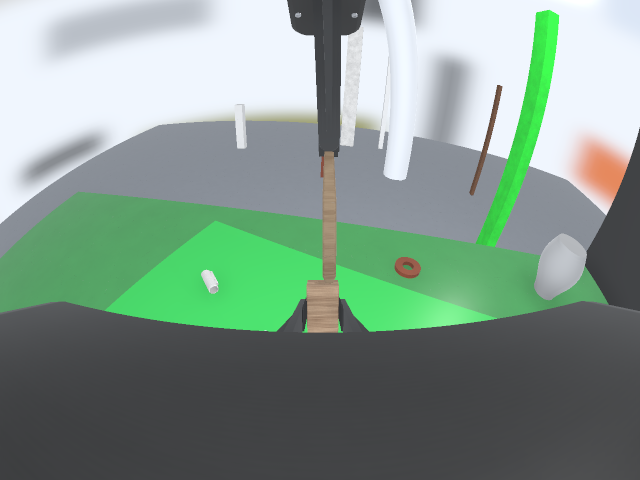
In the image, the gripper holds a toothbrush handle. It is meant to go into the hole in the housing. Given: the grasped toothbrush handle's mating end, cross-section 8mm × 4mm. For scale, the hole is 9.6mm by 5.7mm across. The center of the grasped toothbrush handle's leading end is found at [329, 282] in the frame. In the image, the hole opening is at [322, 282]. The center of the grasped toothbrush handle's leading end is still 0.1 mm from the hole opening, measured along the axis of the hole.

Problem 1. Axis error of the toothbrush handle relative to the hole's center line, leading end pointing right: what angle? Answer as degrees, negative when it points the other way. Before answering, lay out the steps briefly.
Leading end at [329, 282]
50 mm back along its center line: [329, 196]
If it were straight, that would be at [329, 196]
The difference has a component of 0.0 px left
At about 1.76 px/mm, that's 0.0 / 1.76 = 0.0 mm
Its tail end leans asin(0.0 / 50) = 0° that way
So: 0
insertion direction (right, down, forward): [0.00, 0.99, 0.11]
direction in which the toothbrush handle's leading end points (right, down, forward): [0.00, 0.99, 0.11]
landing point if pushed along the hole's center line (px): [329, 282]
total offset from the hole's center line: 3.8 mm
